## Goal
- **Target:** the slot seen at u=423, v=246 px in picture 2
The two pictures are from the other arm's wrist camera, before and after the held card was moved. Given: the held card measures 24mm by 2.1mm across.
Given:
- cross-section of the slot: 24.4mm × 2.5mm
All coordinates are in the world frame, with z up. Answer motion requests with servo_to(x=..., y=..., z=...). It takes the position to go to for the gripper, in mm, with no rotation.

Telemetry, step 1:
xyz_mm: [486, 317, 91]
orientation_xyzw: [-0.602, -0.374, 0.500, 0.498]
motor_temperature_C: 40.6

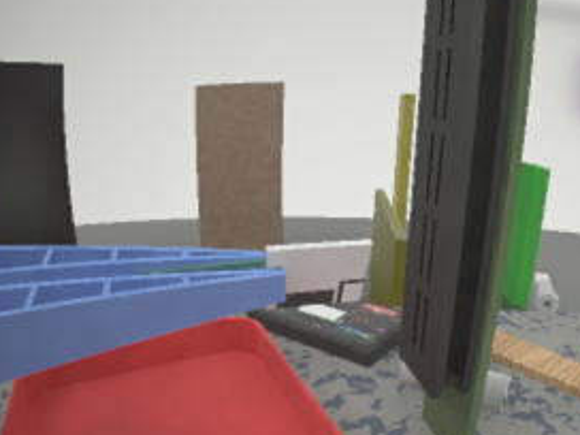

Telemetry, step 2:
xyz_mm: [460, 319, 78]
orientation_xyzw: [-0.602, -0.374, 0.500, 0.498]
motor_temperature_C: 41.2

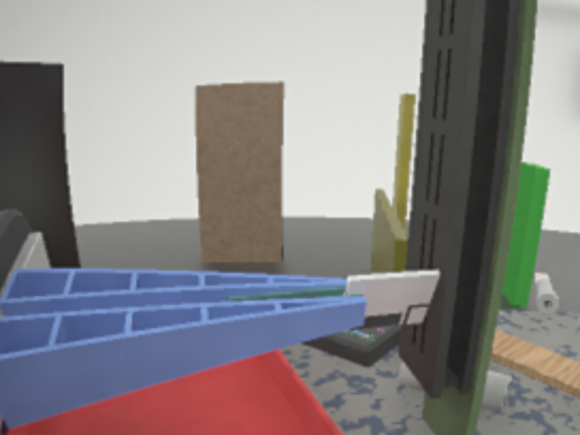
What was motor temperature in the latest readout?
41.2 C
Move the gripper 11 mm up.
servo_to(x=460, y=319, z=89)
